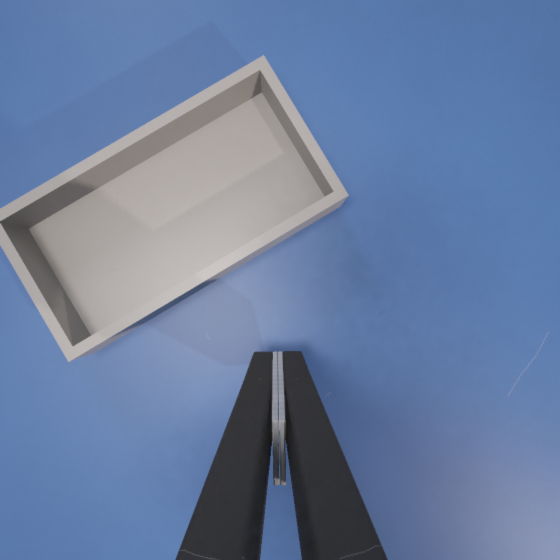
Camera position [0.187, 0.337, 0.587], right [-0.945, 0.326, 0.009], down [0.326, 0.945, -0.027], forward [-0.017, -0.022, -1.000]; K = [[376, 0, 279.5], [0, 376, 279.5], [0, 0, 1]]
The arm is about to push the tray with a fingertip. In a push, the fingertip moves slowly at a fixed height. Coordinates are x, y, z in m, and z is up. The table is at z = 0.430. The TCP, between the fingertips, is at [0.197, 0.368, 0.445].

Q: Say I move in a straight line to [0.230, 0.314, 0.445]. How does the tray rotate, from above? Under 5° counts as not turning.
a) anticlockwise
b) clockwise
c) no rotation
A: b

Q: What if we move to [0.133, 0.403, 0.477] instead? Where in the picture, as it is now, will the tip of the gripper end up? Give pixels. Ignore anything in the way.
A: [527, 441]

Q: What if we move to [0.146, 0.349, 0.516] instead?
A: [505, 273]

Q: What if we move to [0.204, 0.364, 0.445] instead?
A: [257, 371]

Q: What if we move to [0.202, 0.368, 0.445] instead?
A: [266, 380]

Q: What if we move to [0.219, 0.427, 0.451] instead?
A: [272, 558]
